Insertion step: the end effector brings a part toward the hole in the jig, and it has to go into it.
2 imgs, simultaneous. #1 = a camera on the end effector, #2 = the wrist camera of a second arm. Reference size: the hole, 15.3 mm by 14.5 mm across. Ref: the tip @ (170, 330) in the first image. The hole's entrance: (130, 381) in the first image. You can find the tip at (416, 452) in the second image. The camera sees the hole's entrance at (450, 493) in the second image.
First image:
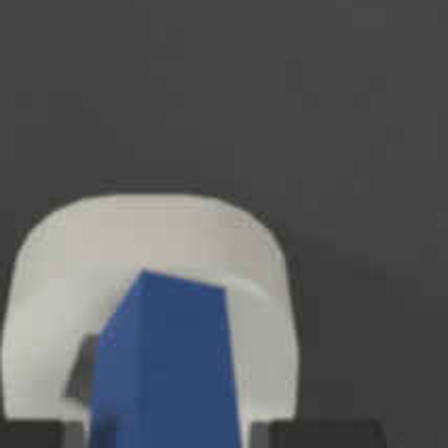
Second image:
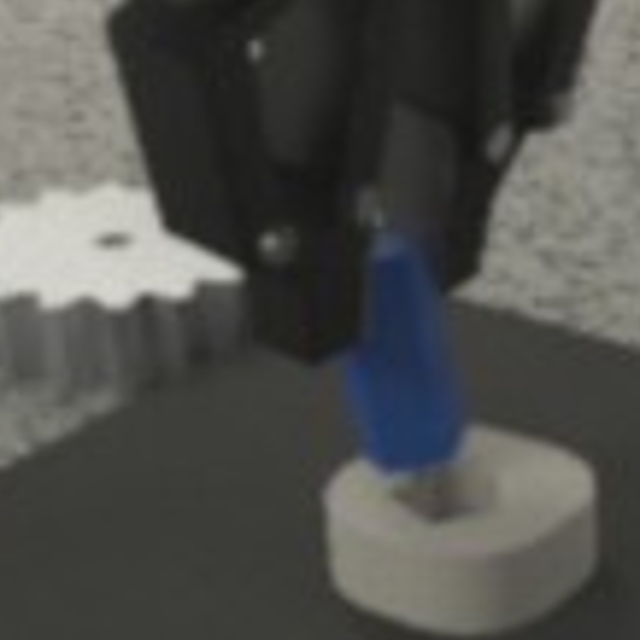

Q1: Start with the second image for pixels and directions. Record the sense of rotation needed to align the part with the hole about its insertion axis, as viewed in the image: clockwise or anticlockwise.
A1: anticlockwise
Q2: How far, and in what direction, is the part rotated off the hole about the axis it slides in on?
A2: 13 degrees clockwise
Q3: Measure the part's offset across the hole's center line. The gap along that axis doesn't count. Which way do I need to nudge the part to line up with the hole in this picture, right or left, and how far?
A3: Right, 4 mm
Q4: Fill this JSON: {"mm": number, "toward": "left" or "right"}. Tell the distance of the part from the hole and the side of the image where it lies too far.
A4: {"mm": 4, "toward": "left"}
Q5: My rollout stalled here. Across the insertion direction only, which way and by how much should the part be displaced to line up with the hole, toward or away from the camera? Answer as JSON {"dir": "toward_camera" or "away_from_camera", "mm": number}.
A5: {"dir": "toward_camera", "mm": 9}
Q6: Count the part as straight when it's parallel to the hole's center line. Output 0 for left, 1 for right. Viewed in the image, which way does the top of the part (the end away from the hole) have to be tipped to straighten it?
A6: 1
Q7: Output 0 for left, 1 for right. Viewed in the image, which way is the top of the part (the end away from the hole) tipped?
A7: 0
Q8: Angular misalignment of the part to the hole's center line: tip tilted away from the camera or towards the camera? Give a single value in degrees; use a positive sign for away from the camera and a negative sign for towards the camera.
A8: -8
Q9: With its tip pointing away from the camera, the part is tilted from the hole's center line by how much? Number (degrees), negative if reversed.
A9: -8
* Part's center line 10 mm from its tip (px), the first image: (170, 386)
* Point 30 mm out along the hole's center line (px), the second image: (439, 288)
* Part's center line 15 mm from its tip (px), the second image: (391, 350)
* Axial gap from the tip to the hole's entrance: 2 mm
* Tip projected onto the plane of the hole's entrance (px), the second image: (417, 463)
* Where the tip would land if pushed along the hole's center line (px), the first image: (170, 319)
